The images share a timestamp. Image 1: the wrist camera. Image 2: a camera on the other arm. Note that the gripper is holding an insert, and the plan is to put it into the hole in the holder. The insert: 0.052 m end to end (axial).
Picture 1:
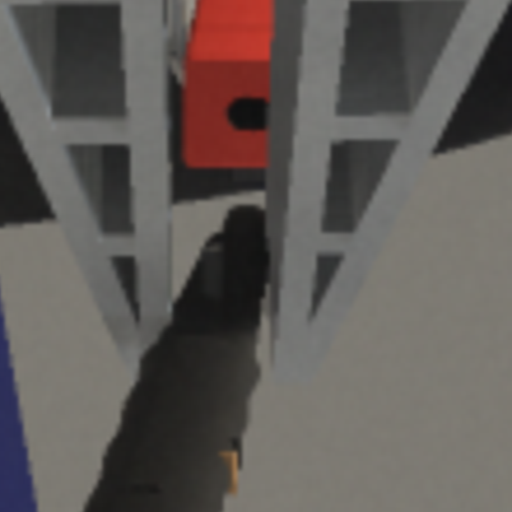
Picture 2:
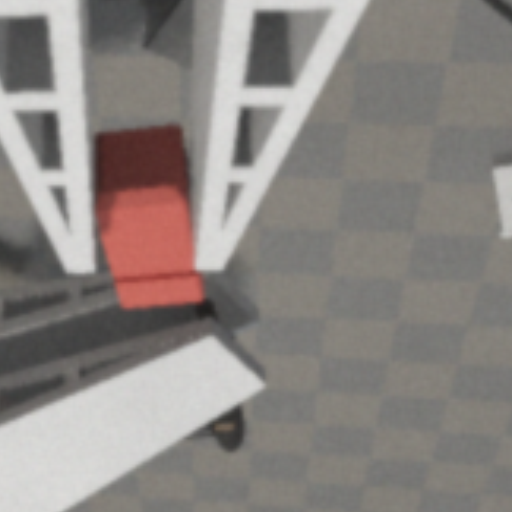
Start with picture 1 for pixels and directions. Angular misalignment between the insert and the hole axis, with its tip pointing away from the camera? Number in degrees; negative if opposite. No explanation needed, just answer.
-1

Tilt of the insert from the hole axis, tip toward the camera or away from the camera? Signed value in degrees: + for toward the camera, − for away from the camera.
1

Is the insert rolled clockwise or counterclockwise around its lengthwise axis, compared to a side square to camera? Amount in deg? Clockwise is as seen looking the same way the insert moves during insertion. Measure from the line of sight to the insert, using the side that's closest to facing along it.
Unclear from this view: somewhere between 7° clockwise and 21° counterclockwise. I'd look again from closer, or from another side.

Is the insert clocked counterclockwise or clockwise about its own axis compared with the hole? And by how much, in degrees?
Counterclockwise, 2°

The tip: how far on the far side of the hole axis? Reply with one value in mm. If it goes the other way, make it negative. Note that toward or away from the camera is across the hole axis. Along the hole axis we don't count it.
5

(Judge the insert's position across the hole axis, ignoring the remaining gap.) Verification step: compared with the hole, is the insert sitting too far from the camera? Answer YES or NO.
YES

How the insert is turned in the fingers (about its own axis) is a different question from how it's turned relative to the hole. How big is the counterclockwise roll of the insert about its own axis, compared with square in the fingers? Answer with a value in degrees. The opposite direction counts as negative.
2

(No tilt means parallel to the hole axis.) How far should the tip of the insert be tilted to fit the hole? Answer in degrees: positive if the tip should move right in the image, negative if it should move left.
-6°

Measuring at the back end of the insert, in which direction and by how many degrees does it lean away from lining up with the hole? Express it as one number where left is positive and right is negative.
+6°
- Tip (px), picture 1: (247, 218)
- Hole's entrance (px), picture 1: (250, 114)
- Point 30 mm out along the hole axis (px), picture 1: (233, 273)
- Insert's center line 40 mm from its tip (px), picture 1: (159, 493)
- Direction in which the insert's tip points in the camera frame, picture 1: [0.19, -0.45, 0.87]
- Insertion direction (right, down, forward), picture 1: [0.09, -0.45, 0.89]
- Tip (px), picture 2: (204, 309)
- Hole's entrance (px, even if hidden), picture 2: (161, 267)
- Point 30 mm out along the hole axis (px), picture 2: (185, 370)
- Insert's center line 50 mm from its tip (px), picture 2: (229, 426)
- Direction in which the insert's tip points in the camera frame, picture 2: [-0.16, -0.51, -0.85]
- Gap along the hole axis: 11 mm
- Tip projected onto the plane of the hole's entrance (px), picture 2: (196, 266)
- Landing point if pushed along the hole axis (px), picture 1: (253, 162)

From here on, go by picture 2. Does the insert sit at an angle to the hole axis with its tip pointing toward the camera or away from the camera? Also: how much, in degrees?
Toward, 6°

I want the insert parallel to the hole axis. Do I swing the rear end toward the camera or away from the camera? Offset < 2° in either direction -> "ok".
Toward
